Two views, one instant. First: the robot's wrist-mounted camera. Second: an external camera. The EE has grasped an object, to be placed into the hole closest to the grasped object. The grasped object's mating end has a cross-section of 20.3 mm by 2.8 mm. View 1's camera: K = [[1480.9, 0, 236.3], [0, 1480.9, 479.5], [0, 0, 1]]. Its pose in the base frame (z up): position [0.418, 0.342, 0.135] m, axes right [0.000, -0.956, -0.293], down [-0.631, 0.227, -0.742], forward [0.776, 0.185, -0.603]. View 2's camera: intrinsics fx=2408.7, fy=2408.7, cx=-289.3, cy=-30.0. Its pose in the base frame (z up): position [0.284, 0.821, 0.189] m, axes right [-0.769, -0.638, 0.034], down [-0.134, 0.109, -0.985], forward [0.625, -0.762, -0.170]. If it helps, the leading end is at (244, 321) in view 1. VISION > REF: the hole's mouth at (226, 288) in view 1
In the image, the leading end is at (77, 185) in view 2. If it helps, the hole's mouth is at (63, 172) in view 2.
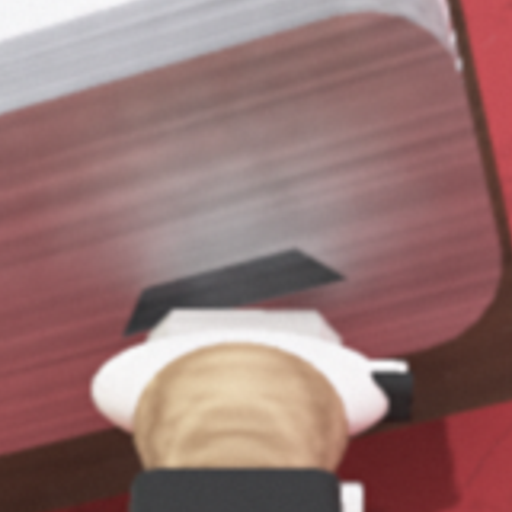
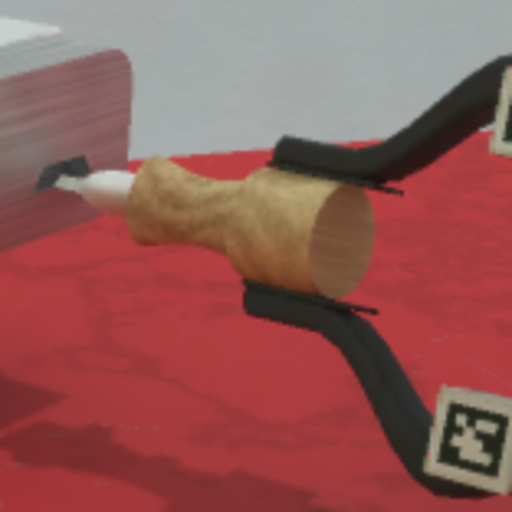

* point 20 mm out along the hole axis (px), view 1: (224, 400)
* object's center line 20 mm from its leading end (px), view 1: (240, 436)
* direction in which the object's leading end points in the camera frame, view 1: [0.03, -0.63, 0.78]
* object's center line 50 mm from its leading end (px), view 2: (281, 228)
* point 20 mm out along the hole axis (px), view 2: (142, 189)
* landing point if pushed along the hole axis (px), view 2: (65, 183)
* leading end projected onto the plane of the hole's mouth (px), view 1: (244, 306)
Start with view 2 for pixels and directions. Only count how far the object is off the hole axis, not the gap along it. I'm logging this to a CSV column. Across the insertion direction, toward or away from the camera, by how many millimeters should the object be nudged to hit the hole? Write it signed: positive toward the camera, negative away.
2.0
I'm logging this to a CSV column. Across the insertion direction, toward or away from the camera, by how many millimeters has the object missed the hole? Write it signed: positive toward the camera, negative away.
-2.0
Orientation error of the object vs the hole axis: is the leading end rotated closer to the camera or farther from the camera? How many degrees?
farther, 1°
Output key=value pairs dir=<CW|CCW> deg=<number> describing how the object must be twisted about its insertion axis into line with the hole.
dir=CCW deg=17
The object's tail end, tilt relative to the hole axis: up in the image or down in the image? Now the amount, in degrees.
0°
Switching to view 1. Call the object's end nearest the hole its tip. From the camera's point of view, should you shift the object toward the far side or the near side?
The near side
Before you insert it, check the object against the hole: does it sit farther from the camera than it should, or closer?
Farther
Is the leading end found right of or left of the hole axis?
right
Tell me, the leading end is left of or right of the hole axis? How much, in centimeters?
right, 0.20 cm
